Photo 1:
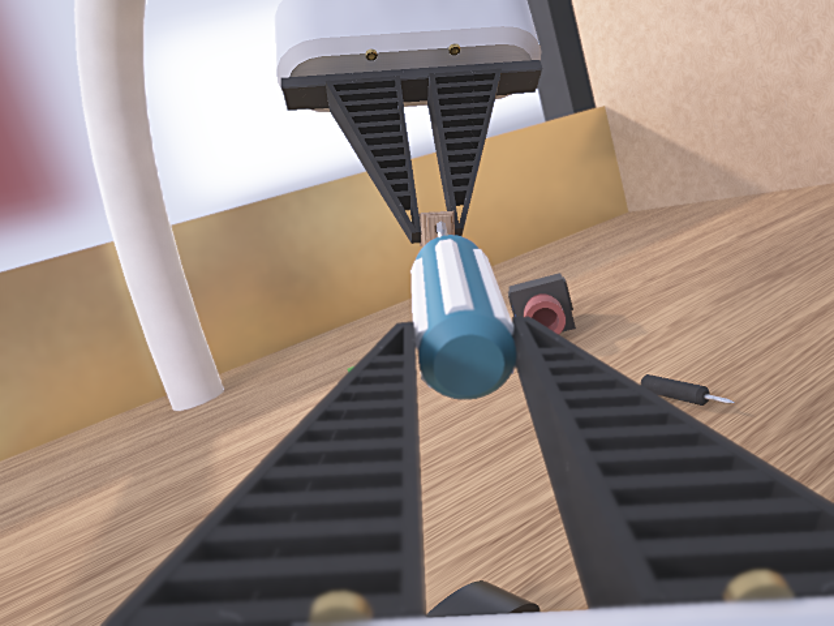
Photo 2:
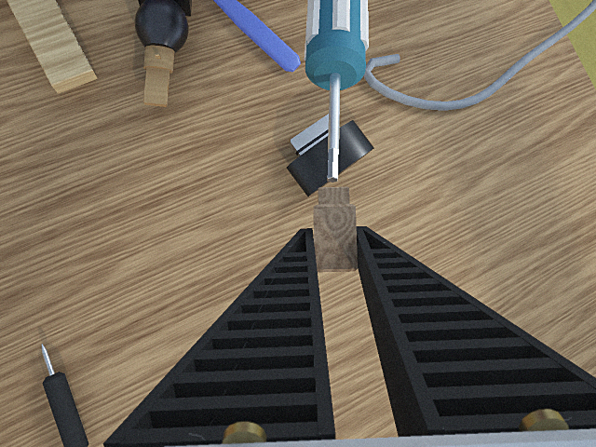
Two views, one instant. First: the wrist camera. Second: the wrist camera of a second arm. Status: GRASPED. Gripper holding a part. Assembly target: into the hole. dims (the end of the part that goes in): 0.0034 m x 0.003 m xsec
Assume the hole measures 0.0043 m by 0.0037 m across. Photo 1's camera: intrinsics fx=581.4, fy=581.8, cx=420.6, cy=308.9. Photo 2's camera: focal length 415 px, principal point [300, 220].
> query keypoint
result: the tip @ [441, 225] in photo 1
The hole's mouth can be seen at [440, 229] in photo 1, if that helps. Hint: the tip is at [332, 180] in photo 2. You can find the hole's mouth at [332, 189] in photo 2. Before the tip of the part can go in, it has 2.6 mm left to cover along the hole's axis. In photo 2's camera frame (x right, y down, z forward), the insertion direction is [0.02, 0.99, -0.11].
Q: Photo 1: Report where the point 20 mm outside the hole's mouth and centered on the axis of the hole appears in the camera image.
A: [446, 228]
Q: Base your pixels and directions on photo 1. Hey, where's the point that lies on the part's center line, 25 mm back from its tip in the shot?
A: [445, 249]
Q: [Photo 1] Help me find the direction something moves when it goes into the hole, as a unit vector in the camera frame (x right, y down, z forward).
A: [-0.07, -0.13, 0.99]
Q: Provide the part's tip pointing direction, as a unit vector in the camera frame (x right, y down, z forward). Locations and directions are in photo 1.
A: [-0.03, -0.42, 0.91]
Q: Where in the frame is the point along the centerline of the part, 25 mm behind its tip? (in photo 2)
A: [334, 110]
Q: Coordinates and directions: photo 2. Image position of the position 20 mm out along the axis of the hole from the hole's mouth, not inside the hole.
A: [331, 124]
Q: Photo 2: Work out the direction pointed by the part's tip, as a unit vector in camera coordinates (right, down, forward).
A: [-0.05, 0.92, -0.39]
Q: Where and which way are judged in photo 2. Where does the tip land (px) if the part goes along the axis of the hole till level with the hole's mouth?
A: [332, 189]
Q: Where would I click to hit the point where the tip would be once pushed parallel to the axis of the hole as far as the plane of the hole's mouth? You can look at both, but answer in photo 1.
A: [440, 225]
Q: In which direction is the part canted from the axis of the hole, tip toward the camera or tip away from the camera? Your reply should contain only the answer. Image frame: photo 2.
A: Toward
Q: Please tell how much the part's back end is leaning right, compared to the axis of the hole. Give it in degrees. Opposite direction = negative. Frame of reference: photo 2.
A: 3
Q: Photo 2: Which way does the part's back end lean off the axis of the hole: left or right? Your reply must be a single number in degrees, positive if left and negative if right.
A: -3
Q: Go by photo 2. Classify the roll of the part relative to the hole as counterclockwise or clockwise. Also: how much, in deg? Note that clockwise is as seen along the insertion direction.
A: Hard to tell from this view: probably between 9 degrees clockwise and 22 degrees counterclockwise. A closer look or another angle would help.
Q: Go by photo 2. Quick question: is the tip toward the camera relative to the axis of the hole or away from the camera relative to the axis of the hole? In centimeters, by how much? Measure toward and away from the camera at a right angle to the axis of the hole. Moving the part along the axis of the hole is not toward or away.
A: Toward, 0.12 cm
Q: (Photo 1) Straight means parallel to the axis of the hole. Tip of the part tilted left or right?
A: Right
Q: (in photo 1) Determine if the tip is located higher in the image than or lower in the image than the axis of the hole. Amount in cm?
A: Higher, 0.12 cm
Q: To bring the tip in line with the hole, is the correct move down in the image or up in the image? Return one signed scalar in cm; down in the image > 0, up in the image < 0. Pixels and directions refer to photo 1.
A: 0.12
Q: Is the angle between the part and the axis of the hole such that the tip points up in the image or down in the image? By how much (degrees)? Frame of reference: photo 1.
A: Up, 17 degrees
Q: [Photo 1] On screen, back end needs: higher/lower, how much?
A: Higher, 17°
